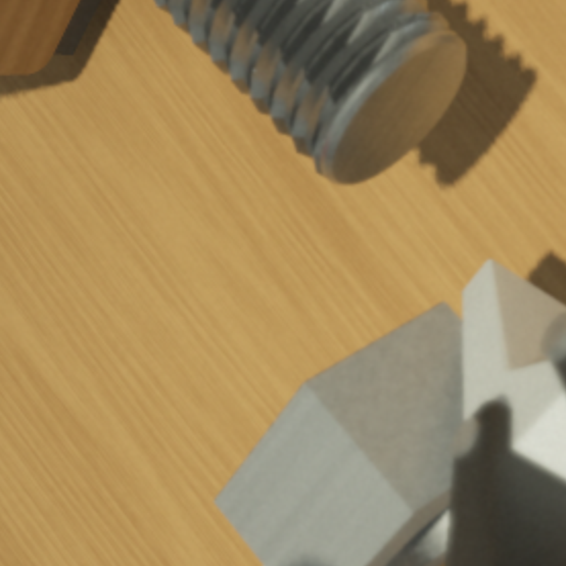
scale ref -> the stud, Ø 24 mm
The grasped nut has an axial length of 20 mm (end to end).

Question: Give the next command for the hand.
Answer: Tilt the grasped nut's rear end 2° right and 4° away from the camera, pivoting on its leading end. Shift the grasped nut 31 mm right and 18 mm toward the camera. Then slide it straight on.
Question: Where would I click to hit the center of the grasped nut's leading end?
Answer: (349, 416)
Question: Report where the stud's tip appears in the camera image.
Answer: (400, 116)
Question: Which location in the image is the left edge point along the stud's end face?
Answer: (335, 179)
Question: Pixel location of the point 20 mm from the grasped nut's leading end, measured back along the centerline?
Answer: (443, 528)
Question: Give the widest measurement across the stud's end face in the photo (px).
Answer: 182 px
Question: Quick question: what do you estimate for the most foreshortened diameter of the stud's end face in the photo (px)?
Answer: 69 px
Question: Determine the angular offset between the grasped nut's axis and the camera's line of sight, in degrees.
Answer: 73°
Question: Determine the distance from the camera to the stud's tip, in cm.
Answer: 14.7 cm
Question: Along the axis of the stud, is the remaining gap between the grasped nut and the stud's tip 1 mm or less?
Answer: no
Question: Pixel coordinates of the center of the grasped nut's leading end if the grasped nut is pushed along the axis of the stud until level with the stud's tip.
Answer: (261, 322)
